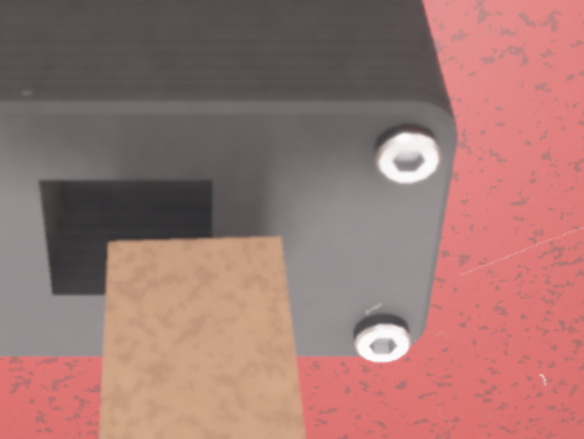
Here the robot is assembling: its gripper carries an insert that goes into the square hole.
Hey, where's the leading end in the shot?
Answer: (195, 297)
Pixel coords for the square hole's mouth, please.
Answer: (129, 240)
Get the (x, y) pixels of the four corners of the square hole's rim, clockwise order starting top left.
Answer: (38, 180), (212, 180), (212, 295), (52, 295)
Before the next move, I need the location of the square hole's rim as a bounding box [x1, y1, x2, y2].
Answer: [38, 180, 212, 295]
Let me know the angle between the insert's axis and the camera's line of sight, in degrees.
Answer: 50°
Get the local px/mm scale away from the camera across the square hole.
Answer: 6.3
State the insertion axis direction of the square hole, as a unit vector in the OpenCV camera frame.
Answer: [0.00, -0.56, 0.83]
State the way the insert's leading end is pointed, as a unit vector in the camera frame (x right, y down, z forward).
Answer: [-0.04, -0.54, 0.84]
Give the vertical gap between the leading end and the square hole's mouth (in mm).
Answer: 8.0 mm
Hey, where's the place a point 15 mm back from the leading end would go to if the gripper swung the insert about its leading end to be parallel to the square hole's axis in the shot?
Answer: (193, 430)
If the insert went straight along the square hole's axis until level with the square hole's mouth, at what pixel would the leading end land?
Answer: (196, 237)
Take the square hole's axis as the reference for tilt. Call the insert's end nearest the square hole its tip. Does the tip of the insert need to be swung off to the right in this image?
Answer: Yes.
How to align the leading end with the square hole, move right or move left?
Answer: left
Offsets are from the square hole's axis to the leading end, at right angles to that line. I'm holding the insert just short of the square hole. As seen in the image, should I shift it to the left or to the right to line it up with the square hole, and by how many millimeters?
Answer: To the left, 7.3 mm
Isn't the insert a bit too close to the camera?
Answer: Yes
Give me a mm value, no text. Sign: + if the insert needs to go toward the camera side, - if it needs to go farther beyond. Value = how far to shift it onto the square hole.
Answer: -0.8
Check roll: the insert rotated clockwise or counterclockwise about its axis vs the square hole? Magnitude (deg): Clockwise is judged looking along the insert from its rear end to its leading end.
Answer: 0°
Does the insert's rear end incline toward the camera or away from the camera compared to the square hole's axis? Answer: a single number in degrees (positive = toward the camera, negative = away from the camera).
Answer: 1
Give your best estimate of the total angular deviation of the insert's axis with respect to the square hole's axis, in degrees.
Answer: 3°
